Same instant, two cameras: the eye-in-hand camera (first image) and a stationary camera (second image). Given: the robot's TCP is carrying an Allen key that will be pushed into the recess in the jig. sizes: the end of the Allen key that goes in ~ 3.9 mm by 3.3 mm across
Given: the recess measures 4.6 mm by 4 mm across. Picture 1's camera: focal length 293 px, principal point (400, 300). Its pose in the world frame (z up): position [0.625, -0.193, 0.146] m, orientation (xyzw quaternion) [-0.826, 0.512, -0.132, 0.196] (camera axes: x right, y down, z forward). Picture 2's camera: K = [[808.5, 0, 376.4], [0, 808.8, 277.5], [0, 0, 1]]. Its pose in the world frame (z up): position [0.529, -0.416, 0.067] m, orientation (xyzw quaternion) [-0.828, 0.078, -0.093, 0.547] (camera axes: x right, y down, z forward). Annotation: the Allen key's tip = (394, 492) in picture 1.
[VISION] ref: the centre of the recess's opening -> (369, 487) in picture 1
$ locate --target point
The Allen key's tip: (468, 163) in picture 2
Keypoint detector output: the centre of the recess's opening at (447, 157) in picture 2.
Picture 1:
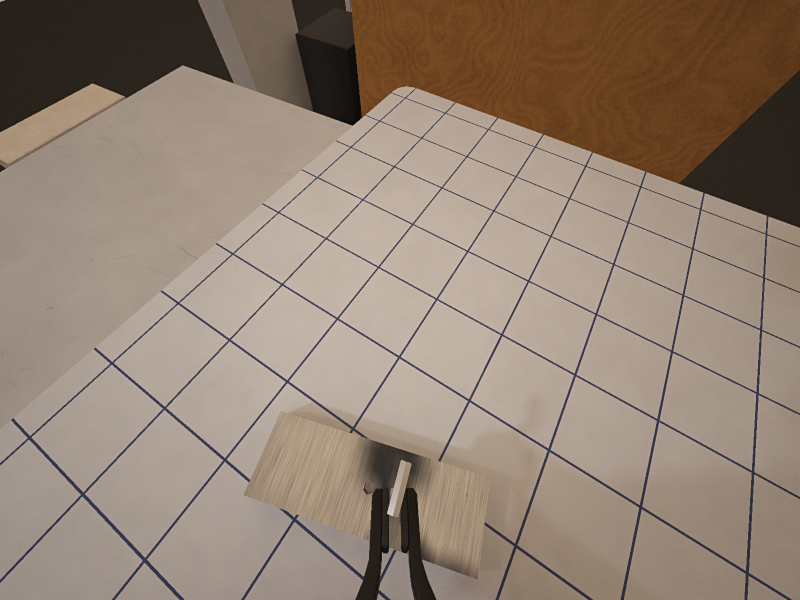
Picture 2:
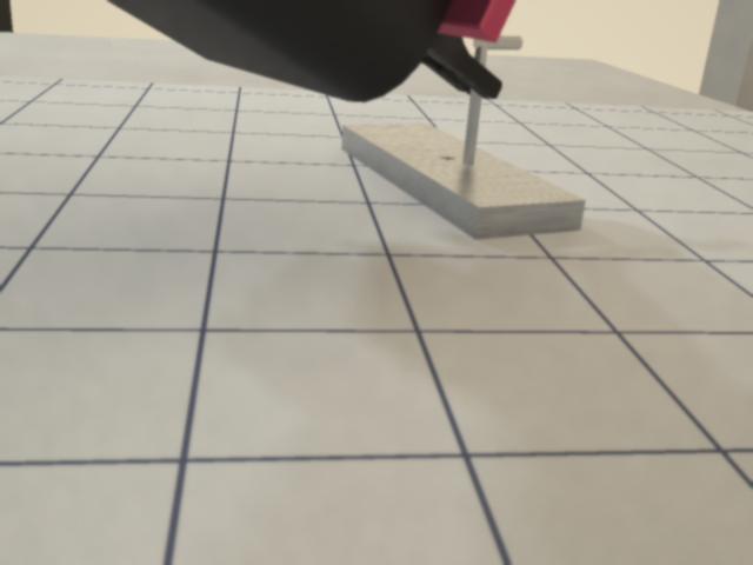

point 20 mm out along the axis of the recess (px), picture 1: (364, 494)
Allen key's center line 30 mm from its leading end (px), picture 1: (394, 504)
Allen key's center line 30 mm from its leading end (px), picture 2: (480, 58)
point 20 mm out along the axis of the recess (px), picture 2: (454, 90)
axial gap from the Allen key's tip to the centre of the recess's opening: 1 mm
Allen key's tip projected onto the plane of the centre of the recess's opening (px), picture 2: (467, 166)
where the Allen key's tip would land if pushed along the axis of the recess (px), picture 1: (394, 492)
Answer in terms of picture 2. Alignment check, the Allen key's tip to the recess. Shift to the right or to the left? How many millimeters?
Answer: left, 6 mm
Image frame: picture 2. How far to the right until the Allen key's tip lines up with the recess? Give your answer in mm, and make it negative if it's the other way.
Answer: -6
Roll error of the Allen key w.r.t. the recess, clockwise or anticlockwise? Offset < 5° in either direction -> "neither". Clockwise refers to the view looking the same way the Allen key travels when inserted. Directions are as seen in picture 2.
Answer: neither
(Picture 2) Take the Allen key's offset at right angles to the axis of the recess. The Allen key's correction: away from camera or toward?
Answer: Away from the camera.
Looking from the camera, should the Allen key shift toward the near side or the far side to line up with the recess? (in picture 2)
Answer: Far side
